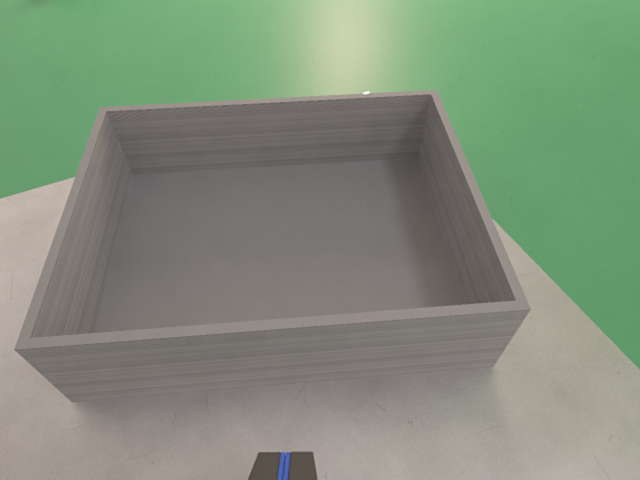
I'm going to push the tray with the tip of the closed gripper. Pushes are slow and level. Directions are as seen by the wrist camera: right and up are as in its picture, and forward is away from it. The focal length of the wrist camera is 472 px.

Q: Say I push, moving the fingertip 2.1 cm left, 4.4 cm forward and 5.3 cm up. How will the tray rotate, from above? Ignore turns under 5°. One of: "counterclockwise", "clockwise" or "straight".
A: clockwise
